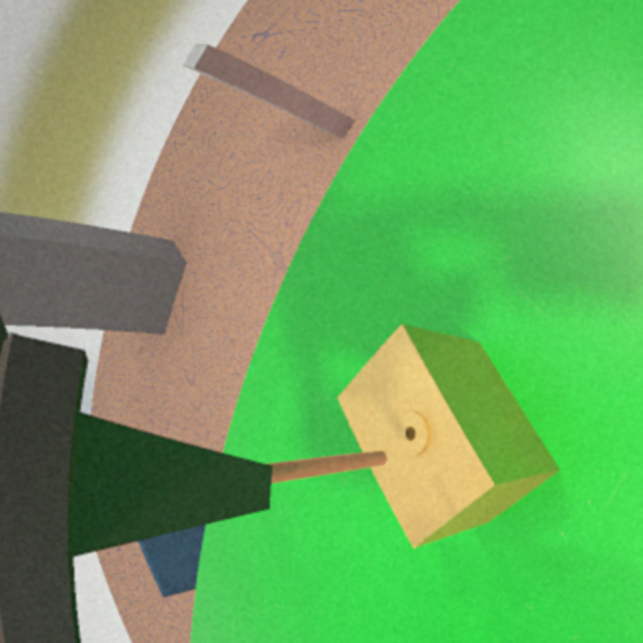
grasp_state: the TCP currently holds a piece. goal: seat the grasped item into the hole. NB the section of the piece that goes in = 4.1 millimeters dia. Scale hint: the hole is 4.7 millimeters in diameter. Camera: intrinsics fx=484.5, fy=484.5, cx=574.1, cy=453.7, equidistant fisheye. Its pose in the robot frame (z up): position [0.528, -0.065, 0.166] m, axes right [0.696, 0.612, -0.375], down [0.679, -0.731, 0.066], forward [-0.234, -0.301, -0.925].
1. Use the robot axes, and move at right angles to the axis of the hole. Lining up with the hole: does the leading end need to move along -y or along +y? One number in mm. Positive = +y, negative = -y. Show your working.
Move toward the bottom of the picture ≈ -6.5 mm, along [0.71, -0.70, 0.00]
Move to the far side ≈ 7.1 mm, along [-0.70, -0.71, 0.00]
y: -6.5 × -0.7 + 7.1 × -0.71 = -0.5 mm
So: -0.5

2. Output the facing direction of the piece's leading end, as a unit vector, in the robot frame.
[-0.13, -0.12, -0.98]

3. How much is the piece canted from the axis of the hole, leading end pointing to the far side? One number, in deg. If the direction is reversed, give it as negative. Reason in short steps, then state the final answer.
If it were straight, the piece would be seen about 45° from end-on
It's seen about 35° from end-on
Its rear end leans 45 - 35 = 10° to the near side, so its leading end points to the far side
So: 10

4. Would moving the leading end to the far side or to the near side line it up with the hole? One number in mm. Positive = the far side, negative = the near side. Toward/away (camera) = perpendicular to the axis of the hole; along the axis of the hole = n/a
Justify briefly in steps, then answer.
Leading end at (381, 457), hole at (410, 433)
Gap along the axis ≈ 21.0 mm
Pushed straight in, it lands at (429, 452)
Its miss has a component of 17.1 px to the near side
Scale that way ≈ 2.4 px/mm
Offset = 17.1 / 2.4 = 7.1 mm
So: 7.1

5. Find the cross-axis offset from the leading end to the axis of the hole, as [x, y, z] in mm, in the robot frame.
[-9.6, -0.5, 0.0]

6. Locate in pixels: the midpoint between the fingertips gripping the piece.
(243, 481)

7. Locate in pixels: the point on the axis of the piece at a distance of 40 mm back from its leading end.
(275, 472)

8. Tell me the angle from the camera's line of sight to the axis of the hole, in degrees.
41°

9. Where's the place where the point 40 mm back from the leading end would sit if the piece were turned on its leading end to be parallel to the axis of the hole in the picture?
(257, 471)
